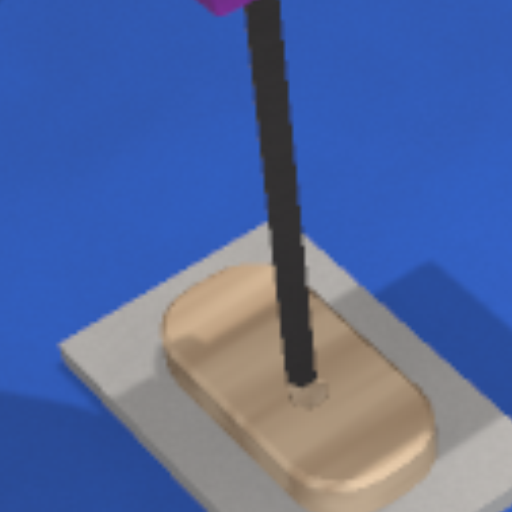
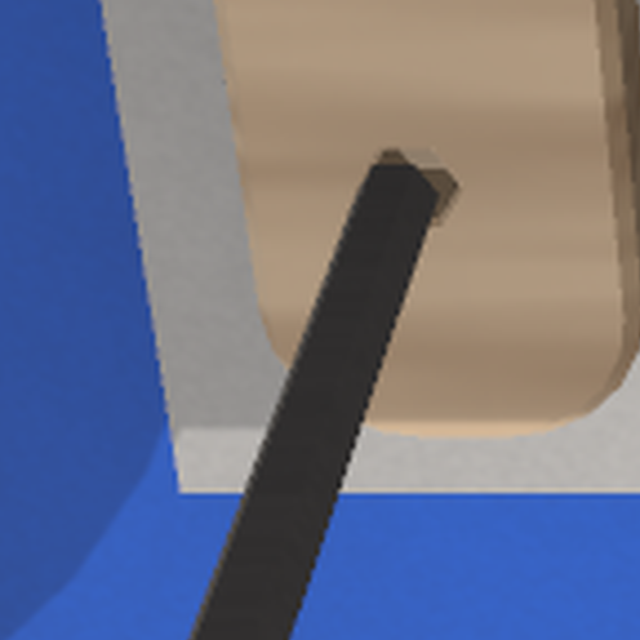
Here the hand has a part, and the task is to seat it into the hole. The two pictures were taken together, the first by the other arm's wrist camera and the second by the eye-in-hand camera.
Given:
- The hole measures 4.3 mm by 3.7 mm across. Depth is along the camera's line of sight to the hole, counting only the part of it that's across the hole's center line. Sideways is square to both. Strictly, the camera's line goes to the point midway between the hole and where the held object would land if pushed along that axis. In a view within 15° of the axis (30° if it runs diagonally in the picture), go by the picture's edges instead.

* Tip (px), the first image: (301, 377)
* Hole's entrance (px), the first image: (308, 392)
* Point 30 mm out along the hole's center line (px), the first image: (277, 202)
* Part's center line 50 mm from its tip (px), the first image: (264, 30)
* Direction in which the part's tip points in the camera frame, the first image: [0.02, 0.69, 0.72]
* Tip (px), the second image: (398, 193)
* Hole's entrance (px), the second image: (410, 187)
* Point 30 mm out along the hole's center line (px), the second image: (226, 621)
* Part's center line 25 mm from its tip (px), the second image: (269, 555)
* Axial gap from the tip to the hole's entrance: 1.9 mm
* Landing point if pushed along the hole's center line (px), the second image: (407, 170)
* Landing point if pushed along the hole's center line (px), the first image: (302, 387)
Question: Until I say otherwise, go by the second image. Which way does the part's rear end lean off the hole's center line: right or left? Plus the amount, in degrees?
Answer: Right, 2°
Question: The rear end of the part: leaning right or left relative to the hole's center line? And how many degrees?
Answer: Right, 2°
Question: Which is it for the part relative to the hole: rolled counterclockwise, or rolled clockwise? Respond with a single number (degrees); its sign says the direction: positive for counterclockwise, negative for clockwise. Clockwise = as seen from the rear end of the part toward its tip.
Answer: 0
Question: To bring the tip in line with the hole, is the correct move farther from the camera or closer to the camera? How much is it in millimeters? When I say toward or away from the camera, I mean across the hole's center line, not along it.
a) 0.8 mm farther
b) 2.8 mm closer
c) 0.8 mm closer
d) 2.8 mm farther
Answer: a
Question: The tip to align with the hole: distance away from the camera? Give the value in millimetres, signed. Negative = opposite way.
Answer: 0.8
